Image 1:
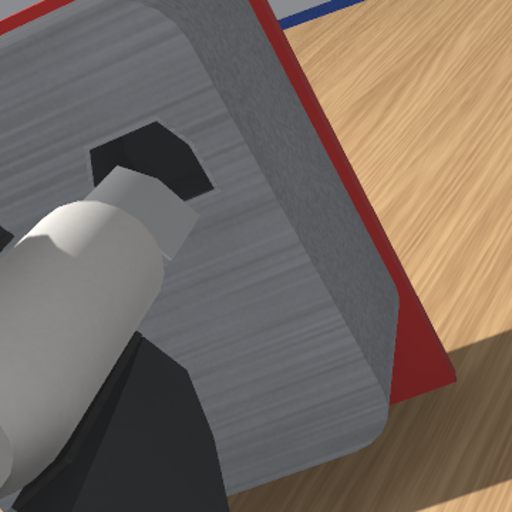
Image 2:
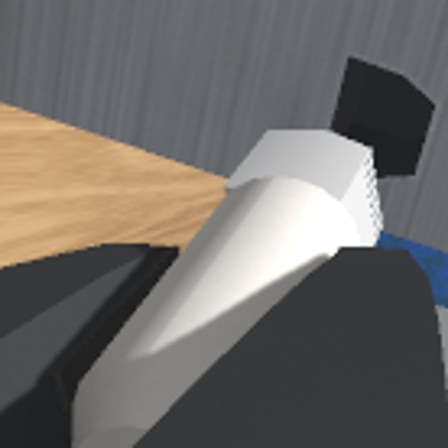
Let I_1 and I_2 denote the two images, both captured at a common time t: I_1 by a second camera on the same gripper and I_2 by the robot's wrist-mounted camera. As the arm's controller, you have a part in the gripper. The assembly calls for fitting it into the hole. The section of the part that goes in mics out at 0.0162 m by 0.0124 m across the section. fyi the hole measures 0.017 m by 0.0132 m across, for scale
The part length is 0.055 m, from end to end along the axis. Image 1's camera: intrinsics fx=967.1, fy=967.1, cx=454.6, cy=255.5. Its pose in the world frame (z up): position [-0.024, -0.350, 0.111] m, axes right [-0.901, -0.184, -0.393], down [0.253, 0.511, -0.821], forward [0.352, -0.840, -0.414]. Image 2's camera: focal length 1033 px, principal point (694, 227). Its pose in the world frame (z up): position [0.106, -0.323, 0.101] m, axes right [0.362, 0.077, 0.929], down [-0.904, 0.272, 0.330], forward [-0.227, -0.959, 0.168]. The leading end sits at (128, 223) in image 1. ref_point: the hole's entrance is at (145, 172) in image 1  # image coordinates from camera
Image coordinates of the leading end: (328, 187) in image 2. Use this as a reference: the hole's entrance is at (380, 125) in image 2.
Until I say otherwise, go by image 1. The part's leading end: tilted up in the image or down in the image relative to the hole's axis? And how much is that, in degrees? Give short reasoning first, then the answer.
Leading end at (128, 223)
30 mm back along its center line: (46, 323)
If it were straight, that would be at (46, 336)
The difference has a component of 13.1 px up in the image
At about 8.0 px/mm, that's 13.1 / 8.0 = 1.6 mm
Its tail end leans asin(1.6 / 30) = 3° that way, so its leading end points down in the image
=> 3° down
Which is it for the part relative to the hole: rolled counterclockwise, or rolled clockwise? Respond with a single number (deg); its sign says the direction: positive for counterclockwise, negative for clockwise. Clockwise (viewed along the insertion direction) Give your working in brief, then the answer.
Across its leading end, its midline runs from (91, 192) to (163, 252)
Matched to the hole, that would run from (104, 183) to (151, 260)
So it's rolled about 21° counterclockwise
=> 21
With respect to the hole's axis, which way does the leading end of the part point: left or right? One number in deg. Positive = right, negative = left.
-1
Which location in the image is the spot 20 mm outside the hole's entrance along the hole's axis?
(103, 227)
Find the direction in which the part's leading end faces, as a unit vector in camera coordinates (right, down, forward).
[-0.01, -0.40, 0.92]
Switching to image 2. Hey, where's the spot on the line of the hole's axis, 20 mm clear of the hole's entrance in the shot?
(337, 182)
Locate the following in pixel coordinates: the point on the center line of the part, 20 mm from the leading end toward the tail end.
(279, 268)
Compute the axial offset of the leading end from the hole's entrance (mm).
17.9
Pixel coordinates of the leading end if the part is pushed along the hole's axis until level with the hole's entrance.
(367, 135)
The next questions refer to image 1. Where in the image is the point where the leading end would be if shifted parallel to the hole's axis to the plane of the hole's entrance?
(162, 174)
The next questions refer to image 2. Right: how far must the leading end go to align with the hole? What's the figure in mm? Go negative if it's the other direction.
2.0
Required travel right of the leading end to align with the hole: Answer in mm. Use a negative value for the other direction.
2.0
